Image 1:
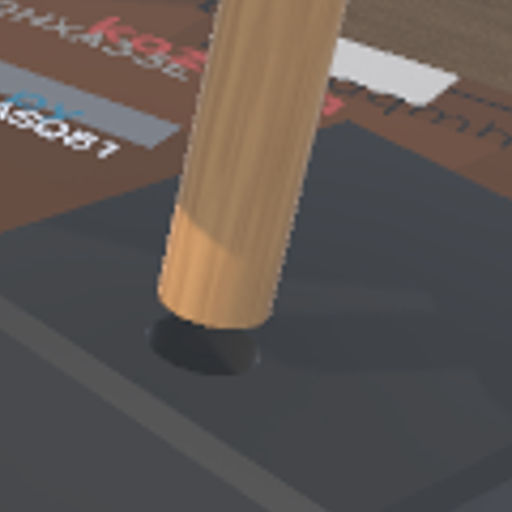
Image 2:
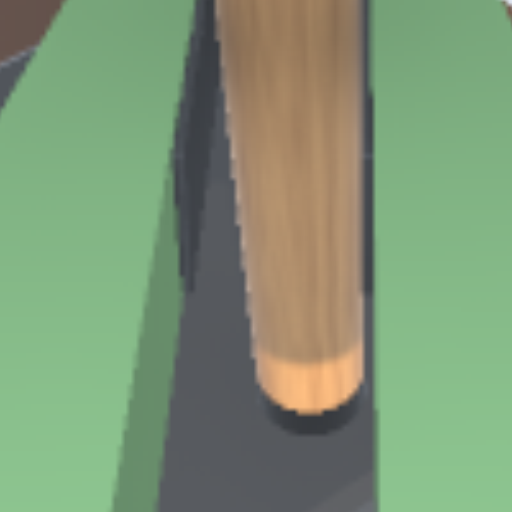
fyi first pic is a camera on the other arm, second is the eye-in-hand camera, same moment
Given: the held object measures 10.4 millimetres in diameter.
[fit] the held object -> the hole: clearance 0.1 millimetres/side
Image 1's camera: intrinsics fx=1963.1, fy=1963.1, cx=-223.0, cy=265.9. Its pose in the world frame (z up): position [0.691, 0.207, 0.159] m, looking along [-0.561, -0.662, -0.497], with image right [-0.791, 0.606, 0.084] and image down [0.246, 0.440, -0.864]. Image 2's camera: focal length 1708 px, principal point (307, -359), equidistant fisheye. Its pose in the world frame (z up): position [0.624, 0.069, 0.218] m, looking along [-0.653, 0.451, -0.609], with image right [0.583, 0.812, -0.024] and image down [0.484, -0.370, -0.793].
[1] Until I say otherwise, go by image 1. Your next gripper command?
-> It's lined up and straight, so guide it straight in.
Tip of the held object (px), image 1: (214, 299)
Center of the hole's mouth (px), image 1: (203, 344)
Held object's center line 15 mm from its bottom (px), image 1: (247, 154)
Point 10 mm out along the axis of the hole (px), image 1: (224, 252)
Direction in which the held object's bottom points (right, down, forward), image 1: [-0.09, 0.87, 0.49]
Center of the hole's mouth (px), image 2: (311, 388)
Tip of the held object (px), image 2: (310, 365)
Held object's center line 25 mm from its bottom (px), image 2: (301, 226)
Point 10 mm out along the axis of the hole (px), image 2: (309, 340)
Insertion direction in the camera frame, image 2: [0.02, 0.79, 0.61]
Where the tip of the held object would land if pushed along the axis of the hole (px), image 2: (311, 388)
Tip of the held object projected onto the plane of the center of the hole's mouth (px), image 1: (204, 344)
